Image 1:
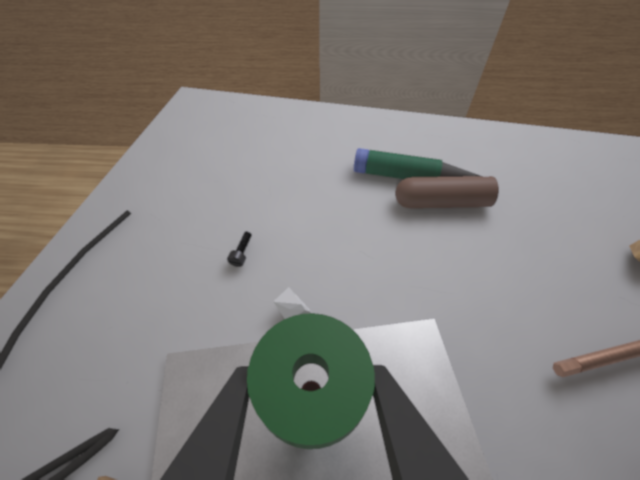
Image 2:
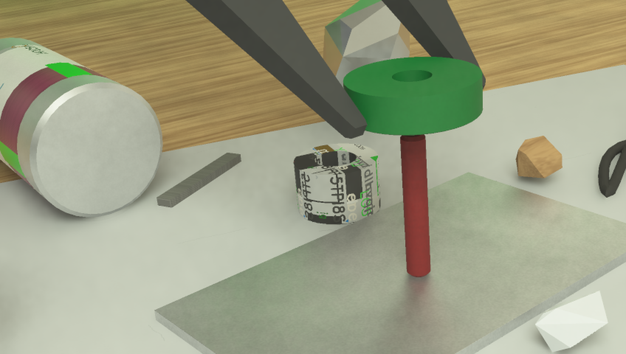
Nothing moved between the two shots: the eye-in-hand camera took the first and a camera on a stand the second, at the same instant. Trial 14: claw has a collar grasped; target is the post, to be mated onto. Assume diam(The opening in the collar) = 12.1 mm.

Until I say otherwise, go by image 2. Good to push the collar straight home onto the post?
Yes. It's lined up and straight, so slide it straight on.
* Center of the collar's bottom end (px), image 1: (311, 381)
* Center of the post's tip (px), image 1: (311, 390)
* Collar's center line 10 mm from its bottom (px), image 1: (310, 373)
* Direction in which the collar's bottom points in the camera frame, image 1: [0.02, 0.60, 0.80]
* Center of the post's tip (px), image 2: (412, 133)
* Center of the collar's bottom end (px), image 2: (413, 111)
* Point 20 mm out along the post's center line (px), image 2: (409, 71)
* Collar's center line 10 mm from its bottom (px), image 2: (412, 80)
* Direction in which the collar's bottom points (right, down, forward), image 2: [0.09, 0.92, 0.38]
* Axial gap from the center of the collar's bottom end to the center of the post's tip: 8 mm
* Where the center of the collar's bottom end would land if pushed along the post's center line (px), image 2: (414, 135)
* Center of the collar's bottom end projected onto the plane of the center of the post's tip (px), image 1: (311, 386)
